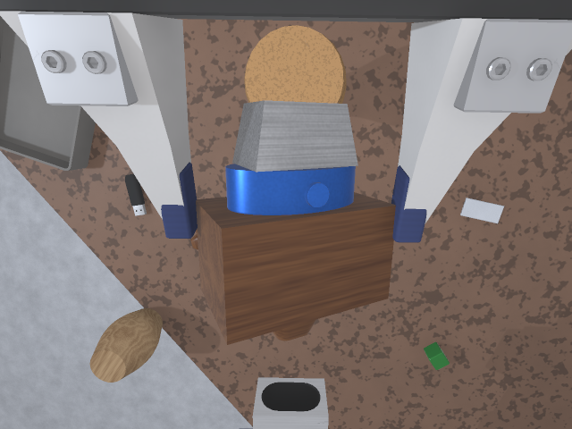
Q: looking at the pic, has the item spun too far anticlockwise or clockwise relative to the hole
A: anticlockwise
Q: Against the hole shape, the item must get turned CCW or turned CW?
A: CW
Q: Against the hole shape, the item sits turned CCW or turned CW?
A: CCW
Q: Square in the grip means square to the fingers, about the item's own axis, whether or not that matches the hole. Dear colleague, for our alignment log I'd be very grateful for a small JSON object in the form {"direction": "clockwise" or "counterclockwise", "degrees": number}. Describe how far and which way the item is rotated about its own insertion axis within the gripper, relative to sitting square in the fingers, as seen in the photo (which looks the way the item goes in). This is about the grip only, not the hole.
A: {"direction": "counterclockwise", "degrees": 27}
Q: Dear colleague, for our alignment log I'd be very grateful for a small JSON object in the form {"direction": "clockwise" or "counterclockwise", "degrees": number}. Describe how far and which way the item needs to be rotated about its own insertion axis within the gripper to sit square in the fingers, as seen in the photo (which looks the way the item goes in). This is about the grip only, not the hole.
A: {"direction": "clockwise", "degrees": 27}
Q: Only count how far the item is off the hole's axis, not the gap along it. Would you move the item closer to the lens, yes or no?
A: Yes
